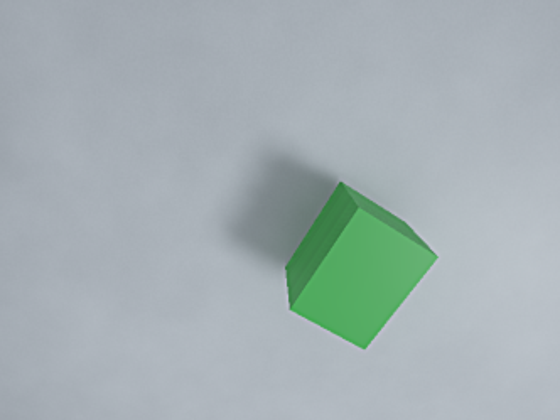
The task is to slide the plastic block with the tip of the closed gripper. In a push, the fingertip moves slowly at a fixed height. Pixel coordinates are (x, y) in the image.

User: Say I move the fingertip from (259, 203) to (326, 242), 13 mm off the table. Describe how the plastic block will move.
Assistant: It slides along with almost no turn.
